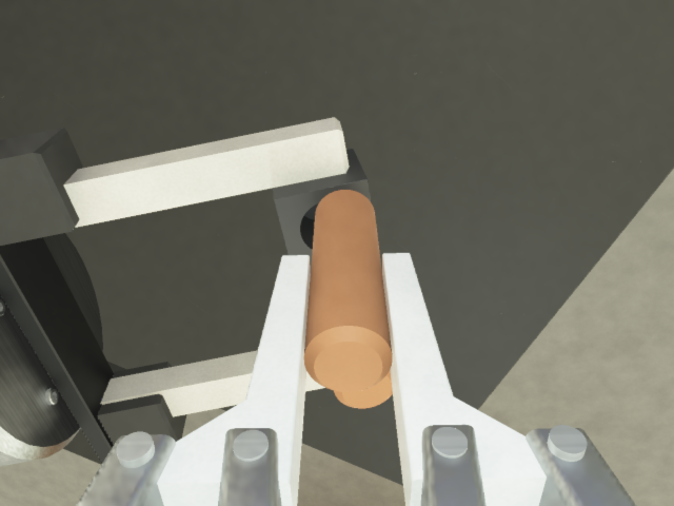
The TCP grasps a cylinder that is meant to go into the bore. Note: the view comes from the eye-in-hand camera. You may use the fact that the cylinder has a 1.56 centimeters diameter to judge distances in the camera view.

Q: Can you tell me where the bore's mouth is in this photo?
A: [329, 228]
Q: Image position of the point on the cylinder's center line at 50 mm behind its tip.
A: [347, 338]
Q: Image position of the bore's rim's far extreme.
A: [337, 252]
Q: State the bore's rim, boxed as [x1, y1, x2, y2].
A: [300, 200, 359, 253]
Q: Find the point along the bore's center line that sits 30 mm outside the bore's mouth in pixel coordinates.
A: [345, 287]
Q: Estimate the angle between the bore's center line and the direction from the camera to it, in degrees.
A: 27 degrees
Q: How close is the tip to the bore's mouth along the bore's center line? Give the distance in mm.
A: 3 mm
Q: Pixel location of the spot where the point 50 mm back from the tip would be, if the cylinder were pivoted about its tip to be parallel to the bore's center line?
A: [382, 328]
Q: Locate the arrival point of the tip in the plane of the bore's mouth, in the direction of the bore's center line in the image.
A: [343, 209]
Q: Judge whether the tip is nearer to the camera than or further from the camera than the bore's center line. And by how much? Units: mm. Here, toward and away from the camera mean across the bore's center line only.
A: Nearer, 4 mm
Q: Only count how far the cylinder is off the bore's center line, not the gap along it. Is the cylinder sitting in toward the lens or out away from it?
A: in
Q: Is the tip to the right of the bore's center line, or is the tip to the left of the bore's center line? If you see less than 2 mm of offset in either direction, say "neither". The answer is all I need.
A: Right
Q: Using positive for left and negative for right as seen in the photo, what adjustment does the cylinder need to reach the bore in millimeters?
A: +5 mm
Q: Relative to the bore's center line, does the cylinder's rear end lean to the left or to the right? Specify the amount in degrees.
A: Left, 8 degrees
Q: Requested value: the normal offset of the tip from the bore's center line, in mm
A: 6 mm
